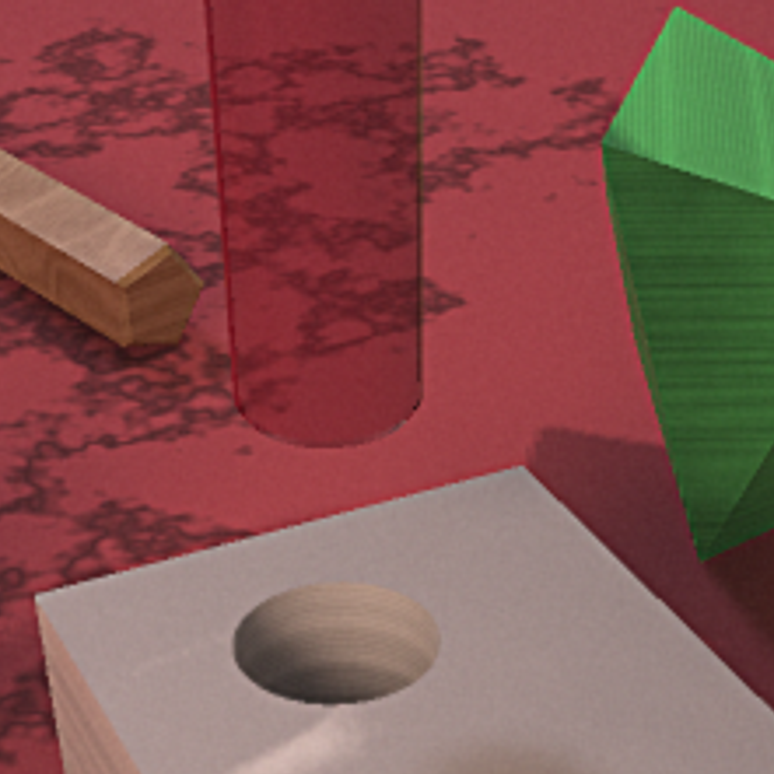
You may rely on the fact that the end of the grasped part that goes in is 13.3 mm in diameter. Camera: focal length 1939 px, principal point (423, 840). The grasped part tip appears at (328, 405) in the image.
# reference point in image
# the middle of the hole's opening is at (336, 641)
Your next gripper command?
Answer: It's lined up and straight, so push it straight in.
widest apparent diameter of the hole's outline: 209 px
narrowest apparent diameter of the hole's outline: 122 px
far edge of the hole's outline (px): (334, 582)
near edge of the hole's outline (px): (339, 704)
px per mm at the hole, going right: 12.9
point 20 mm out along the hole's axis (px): (326, 410)
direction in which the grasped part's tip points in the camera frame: [0.00, 0.75, 0.66]
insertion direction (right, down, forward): [0.01, 0.75, 0.66]
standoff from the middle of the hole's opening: 20.7 mm
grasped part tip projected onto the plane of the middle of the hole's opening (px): (339, 644)
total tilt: 0°
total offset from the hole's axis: 0.6 mm
